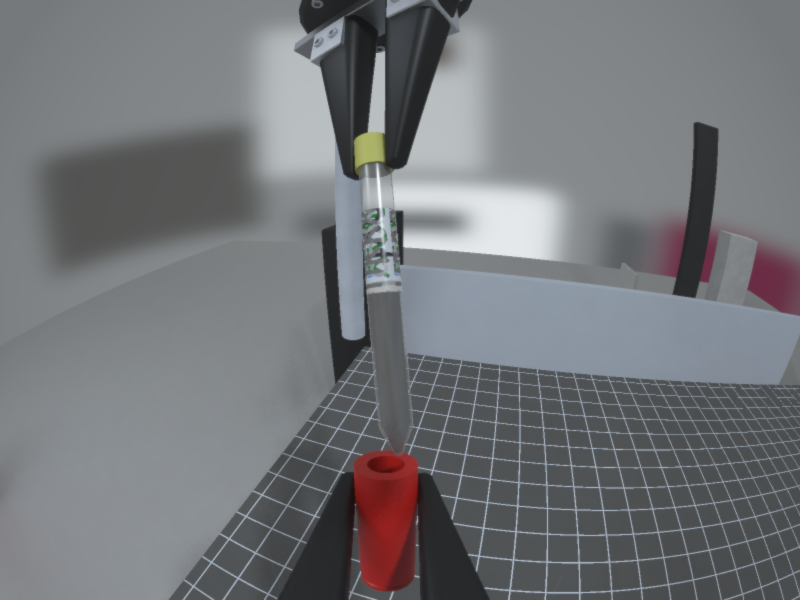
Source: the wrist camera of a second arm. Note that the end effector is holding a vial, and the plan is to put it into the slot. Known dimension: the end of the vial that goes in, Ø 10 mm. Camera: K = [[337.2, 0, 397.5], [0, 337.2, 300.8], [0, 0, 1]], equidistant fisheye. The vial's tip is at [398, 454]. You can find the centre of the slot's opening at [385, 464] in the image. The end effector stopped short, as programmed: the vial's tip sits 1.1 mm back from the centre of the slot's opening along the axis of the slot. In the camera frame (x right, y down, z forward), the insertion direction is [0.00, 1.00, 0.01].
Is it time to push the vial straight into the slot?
No. Tilt the vial's tail end 5° to the right and 4° toward the viewer, pivoting on its tip. Move the vial 3.7 mm to the left and 4.3 mm toward the viewer. Then guide it straight in.
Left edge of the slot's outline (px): [367, 463]
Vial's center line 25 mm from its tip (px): [391, 372]
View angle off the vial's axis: 68°
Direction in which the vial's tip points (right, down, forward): [0.08, 0.99, -0.06]
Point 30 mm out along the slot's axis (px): [384, 362]
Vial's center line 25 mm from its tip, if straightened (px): [398, 373]
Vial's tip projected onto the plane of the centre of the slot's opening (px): [398, 457]
